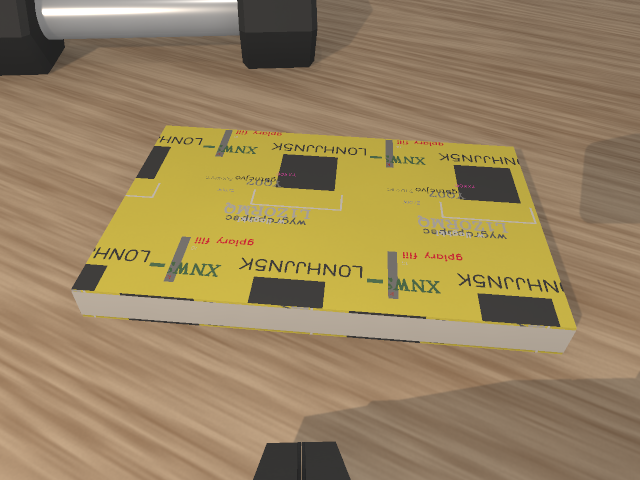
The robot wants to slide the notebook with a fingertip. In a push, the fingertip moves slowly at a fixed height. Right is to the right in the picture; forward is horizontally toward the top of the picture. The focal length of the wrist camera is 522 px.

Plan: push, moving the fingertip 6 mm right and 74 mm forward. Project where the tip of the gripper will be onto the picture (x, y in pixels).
(323, 243)

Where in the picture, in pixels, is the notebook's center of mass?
(328, 219)

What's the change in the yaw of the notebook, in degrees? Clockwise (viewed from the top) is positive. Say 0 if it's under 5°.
0
